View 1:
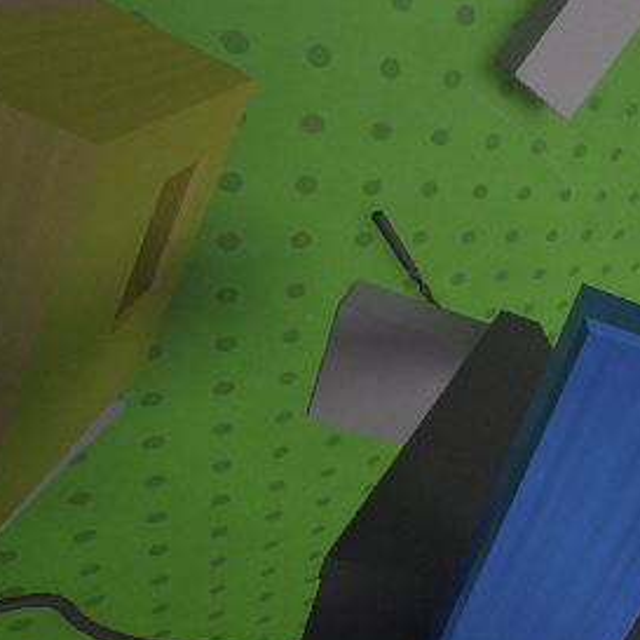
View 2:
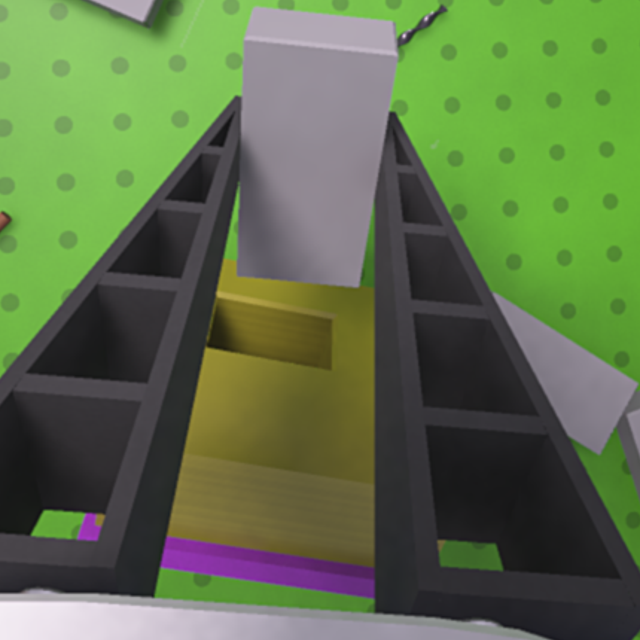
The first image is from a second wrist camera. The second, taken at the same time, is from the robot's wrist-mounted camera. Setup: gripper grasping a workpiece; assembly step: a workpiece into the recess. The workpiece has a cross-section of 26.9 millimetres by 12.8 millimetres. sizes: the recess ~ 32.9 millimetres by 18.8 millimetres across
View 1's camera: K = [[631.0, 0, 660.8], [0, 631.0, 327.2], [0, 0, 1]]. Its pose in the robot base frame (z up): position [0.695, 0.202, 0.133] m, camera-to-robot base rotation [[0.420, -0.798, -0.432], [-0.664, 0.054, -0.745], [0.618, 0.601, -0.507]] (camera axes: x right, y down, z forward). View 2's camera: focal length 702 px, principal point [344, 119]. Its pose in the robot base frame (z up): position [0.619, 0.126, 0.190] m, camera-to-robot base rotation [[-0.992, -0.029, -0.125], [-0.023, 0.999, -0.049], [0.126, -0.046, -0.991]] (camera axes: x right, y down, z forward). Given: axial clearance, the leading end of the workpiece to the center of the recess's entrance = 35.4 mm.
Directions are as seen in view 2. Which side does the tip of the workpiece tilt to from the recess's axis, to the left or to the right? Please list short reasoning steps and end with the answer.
Tip at [299, 262]
50 mm back along its center line: [318, 73]
If it were straight, that would be at [355, 65]
The difference has a component of 32.6 px to the left
At about 5.22 px/mm, that's 32.6 / 5.22 = 6.2 mm
Its rear end leans asin(6.2 / 50) = 7° that way, so its tip points to the right
Answer: right
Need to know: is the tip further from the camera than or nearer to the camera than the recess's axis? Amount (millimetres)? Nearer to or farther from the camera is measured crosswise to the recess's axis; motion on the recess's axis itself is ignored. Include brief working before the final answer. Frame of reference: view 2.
View 2: tip at [299, 262], recess at [273, 329]
View 1: tip at [331, 347], recess at [160, 243]
Let g be the gap along the axis, d the offset away from view 2's camera, and s the offset to the right in view 2
s ≈ 1.8 mm
In view 2 it looks 15.5 mm out along the axis: 0.72 g + 0.69 d = 15.5
In view 1 it looks 32.2 mm out along the axis: 0.98 g + 0.18 d + 0.07 s = 32.2
Solving: g = 35.4 mm, d = -14.5 mm
Answer: 14.5 mm nearer
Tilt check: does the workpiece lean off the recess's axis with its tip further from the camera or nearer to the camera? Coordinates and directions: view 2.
further
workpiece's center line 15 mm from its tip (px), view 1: [406, 370]
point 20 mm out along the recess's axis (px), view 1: [269, 285]
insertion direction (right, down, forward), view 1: [-0.81, -0.39, -0.44]
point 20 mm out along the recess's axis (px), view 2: [289, 272]
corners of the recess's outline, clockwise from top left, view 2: [218, 294], [333, 316], [332, 367], [206, 344]
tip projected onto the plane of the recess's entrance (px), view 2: [268, 371]
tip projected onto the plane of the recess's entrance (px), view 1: [124, 272]
